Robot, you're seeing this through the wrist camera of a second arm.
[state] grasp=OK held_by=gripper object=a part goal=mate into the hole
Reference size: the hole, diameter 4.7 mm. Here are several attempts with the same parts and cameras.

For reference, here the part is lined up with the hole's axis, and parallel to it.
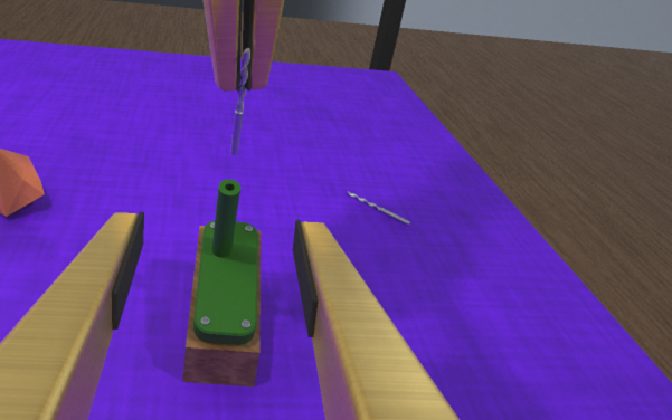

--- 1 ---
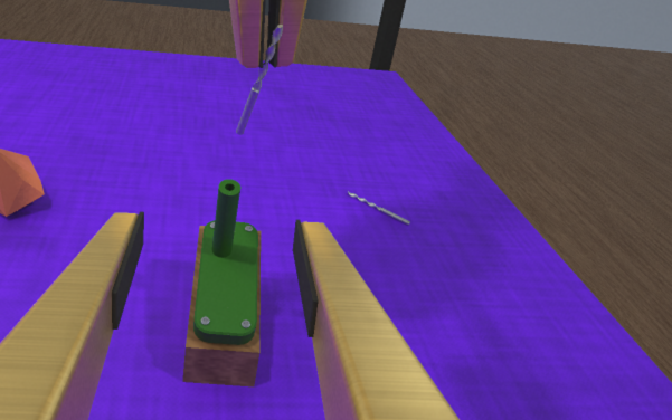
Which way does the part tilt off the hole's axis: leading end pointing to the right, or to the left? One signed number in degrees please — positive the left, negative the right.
10
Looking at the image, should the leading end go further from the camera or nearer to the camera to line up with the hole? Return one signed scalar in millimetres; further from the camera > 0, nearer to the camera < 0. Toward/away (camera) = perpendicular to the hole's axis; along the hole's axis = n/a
-0.4
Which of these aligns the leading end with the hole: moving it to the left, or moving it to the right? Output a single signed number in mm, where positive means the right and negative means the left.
-1.2
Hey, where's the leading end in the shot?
(239, 132)
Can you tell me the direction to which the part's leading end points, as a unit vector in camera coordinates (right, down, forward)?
[-0.29, 0.73, 0.62]

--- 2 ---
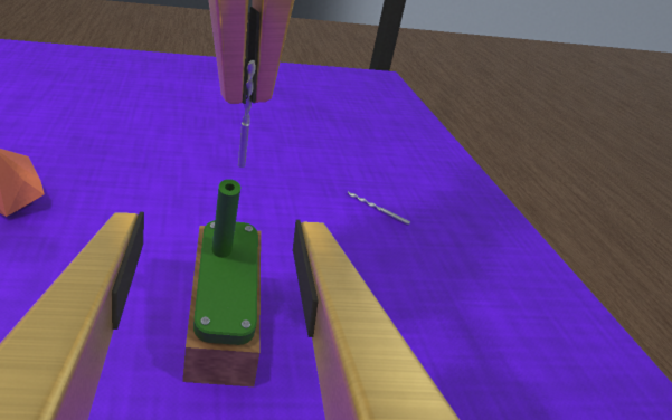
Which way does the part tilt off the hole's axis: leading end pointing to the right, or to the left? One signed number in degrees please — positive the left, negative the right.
-2
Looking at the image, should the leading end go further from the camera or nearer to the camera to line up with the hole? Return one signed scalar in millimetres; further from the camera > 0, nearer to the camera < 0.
2.6
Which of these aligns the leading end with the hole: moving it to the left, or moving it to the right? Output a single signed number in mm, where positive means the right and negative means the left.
-4.1
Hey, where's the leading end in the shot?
(241, 165)
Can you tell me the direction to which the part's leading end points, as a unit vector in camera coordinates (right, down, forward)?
[-0.08, 0.78, 0.62]

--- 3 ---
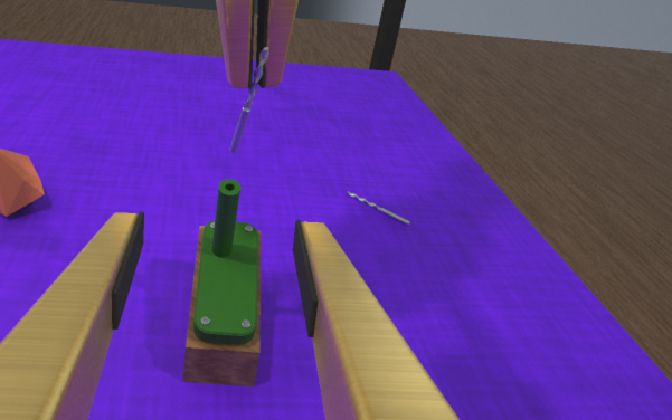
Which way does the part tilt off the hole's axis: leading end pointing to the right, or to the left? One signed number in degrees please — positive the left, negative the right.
8
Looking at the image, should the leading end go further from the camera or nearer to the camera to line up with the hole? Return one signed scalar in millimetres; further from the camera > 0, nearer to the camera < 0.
-1.6
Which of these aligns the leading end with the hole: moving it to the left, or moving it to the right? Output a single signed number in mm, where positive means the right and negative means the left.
0.6
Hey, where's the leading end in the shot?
(232, 150)
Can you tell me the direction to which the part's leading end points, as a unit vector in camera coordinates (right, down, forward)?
[-0.26, 0.75, 0.60]

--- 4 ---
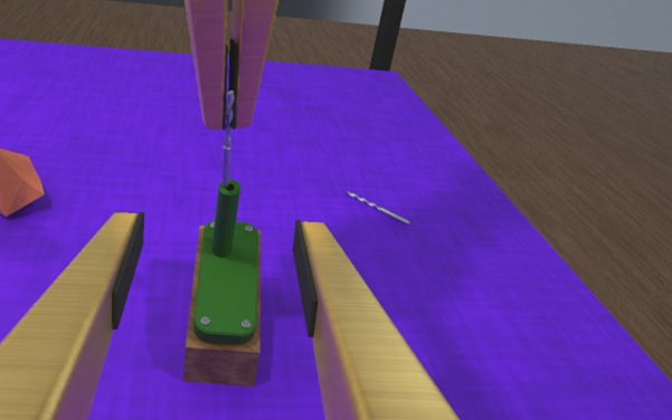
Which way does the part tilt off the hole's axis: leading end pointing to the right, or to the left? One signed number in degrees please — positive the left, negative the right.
-2
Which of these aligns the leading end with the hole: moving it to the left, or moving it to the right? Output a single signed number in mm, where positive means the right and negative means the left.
2.4
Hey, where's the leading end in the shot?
(225, 184)
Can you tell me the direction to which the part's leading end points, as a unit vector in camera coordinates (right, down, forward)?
[-0.07, 0.75, 0.66]

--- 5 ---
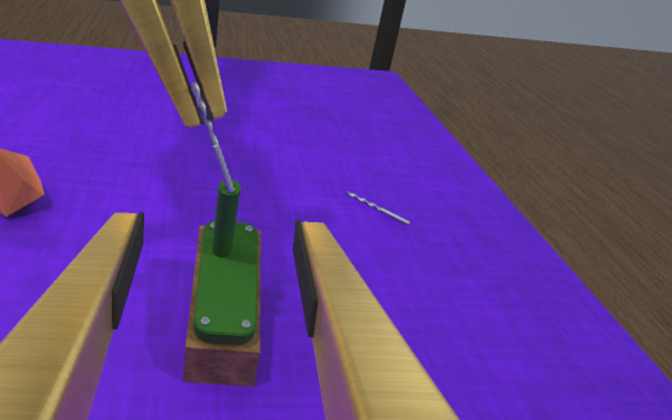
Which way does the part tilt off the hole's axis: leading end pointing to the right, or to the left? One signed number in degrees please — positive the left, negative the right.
-24
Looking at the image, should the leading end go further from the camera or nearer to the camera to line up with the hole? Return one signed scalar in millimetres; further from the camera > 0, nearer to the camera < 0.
3.2
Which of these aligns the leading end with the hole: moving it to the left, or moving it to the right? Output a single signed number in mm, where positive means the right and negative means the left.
-1.0
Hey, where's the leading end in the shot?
(231, 191)
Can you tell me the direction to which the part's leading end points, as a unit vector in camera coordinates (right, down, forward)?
[0.29, 0.89, 0.34]

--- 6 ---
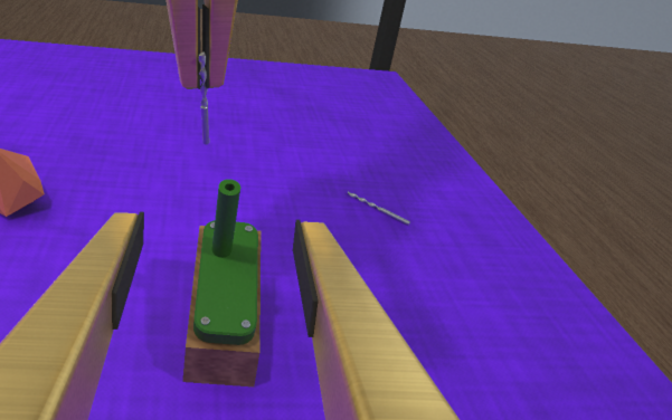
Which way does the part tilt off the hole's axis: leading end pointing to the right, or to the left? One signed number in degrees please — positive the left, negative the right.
-5
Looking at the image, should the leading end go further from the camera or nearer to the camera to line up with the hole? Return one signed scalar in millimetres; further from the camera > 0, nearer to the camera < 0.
-29.0
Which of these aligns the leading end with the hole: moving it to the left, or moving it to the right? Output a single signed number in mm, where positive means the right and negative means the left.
13.8
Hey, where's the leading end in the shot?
(206, 142)
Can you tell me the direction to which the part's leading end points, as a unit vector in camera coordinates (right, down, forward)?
[-0.02, 0.74, 0.67]

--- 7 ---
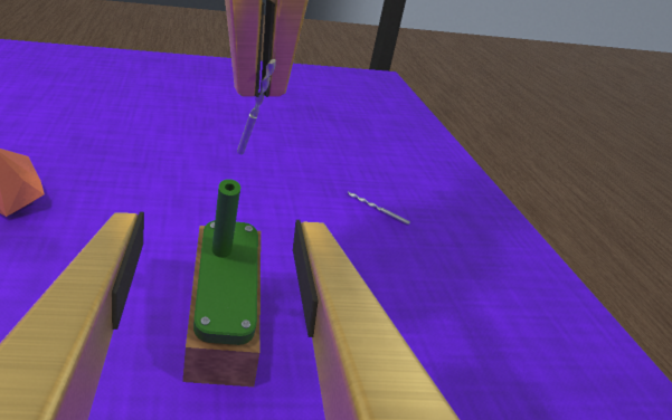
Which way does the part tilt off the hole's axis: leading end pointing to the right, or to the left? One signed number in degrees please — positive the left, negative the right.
8
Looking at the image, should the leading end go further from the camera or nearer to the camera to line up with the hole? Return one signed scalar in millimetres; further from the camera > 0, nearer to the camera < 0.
-0.9
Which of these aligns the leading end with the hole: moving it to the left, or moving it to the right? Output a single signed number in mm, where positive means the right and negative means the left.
-2.8
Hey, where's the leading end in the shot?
(240, 152)
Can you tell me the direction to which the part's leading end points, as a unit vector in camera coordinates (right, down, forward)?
[-0.24, 0.66, 0.71]
